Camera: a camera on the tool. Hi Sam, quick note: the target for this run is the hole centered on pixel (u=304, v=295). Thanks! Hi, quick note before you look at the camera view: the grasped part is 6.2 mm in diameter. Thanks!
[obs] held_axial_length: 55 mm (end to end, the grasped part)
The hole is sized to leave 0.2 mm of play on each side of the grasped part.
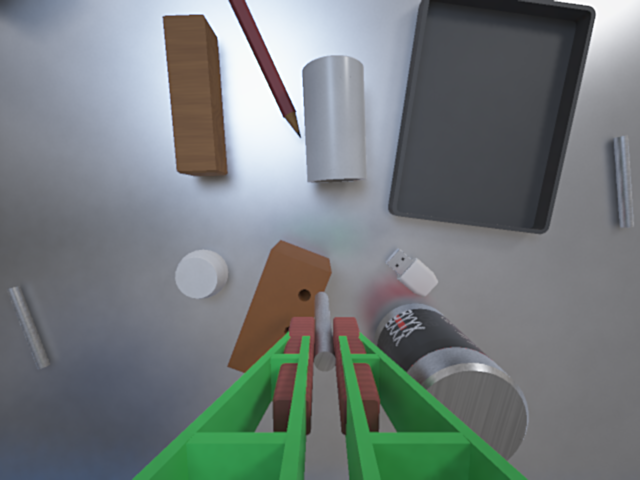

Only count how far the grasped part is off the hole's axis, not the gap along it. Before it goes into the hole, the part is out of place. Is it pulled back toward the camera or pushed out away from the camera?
Pulled back
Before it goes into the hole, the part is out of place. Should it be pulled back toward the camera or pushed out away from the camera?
Pushed out
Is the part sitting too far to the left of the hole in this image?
No
